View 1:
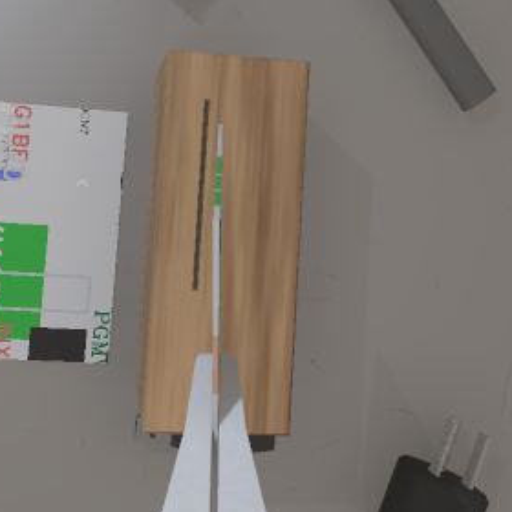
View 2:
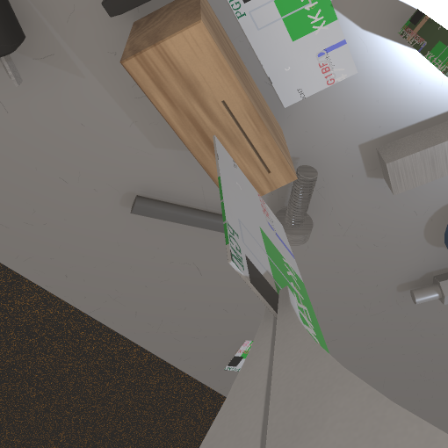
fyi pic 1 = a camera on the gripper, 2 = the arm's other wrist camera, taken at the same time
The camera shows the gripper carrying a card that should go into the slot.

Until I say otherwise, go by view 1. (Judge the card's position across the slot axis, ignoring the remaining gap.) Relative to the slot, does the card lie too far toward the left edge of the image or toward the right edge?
It lies too far toward the left edge.
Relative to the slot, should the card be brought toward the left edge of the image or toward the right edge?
It should be brought toward the right edge.
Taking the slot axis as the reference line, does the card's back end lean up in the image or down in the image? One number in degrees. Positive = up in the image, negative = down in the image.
-12.0
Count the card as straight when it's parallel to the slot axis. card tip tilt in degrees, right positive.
8.1
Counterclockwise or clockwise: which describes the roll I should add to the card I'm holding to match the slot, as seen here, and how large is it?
Clockwise, 4.0°.
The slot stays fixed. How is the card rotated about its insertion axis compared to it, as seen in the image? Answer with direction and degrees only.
counterclockwise 4.0 degrees
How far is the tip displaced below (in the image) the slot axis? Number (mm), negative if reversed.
+9.3
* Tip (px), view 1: (220, 237)
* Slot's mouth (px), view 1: (201, 194)
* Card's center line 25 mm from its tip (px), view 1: (219, 271)
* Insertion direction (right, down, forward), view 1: [-0.16, 0.06, 0.99]
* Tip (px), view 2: (249, 183)
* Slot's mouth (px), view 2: (247, 139)
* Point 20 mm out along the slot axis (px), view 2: (251, 162)
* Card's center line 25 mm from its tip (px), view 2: (257, 211)
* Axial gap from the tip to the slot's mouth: 45.8 mm
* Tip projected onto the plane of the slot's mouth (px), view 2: (240, 126)
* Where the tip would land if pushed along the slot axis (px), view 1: (198, 227)
